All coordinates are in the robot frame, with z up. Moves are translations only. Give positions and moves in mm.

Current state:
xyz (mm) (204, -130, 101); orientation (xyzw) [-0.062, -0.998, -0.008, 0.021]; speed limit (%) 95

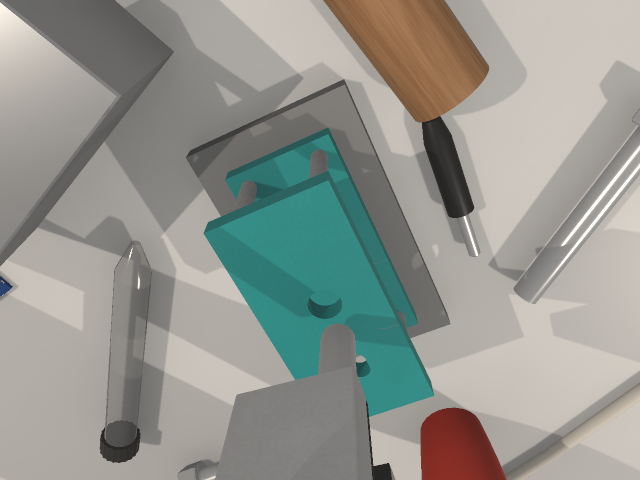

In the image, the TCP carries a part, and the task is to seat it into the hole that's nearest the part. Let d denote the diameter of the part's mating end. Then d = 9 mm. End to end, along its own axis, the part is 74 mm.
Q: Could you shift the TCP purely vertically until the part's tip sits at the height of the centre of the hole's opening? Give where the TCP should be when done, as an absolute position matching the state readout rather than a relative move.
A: (204, -130, 93)

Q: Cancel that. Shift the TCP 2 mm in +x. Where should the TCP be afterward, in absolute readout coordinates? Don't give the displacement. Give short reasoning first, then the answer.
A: Now at (204, -130, 101)
Move by (2, 0, 0)
x: 204 + 2 = 206
y: -130 + 0 = -130
z: 101 + 0 = 101
=> (206, -130, 101)

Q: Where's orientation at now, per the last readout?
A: [-0.062, -0.998, -0.008, 0.021]
